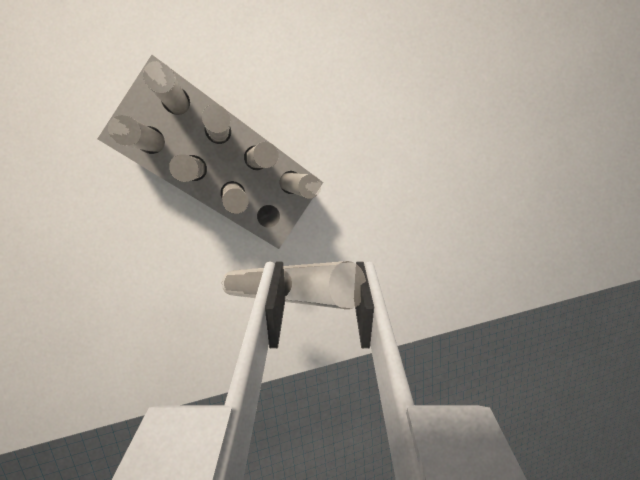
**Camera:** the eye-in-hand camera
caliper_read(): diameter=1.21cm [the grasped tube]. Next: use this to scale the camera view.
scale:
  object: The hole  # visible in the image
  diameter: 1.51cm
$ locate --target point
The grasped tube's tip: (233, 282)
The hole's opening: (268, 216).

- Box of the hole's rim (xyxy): [256, 204, 280, 227]
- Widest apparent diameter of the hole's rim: 23 px
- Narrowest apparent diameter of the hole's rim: 23 px
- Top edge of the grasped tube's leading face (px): (231, 271)
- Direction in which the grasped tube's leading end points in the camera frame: [-0.56, 0.11, 0.82]

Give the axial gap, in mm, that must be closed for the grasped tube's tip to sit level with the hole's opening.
Unclear from nearly end-on: about 39 to 61 mm. A look from the side would help.
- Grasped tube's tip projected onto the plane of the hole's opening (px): (230, 253)
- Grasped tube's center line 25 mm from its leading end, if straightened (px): (235, 304)

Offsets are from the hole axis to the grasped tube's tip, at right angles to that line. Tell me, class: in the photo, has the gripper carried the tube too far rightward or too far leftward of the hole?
It has carried it too far leftward.

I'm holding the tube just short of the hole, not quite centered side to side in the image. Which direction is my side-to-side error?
Leftward.

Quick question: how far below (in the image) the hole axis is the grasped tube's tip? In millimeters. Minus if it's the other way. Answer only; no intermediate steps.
23.0

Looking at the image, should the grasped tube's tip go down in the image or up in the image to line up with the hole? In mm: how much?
23.0 mm up

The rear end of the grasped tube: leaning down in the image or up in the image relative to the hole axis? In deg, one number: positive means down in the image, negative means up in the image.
-17

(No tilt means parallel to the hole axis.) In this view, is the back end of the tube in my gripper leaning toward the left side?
No

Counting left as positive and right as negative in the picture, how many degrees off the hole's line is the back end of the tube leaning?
-18°
